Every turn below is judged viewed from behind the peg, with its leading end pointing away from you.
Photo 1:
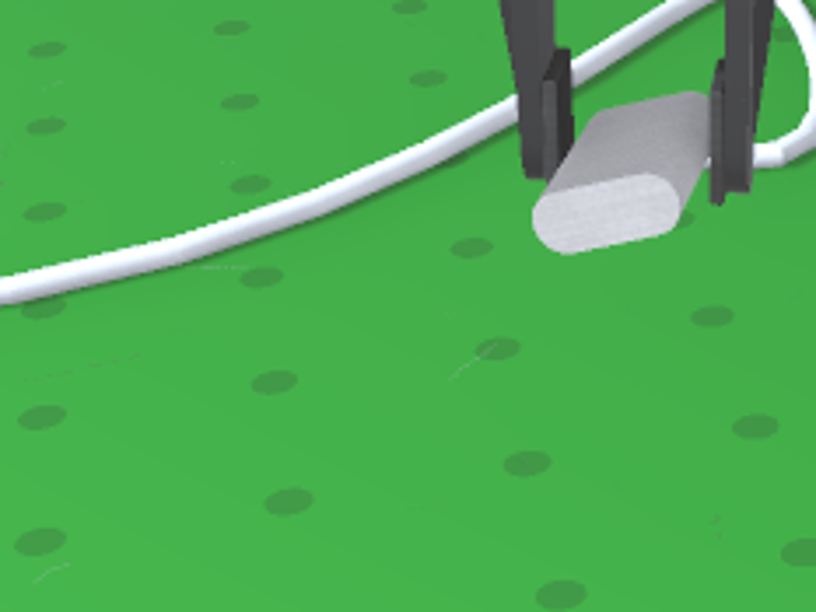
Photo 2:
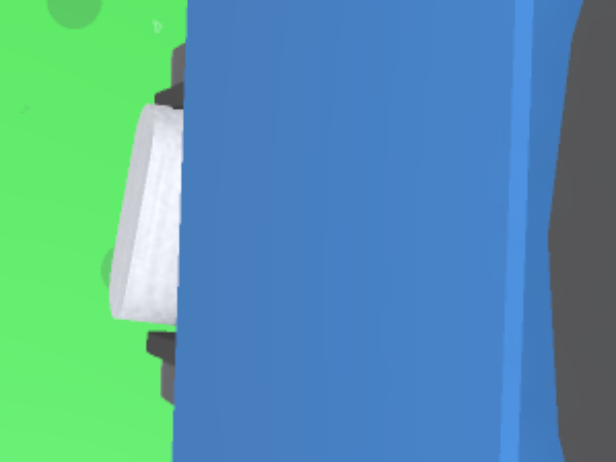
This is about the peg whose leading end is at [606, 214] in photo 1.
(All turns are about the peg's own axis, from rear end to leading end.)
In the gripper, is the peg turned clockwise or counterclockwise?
Clockwise
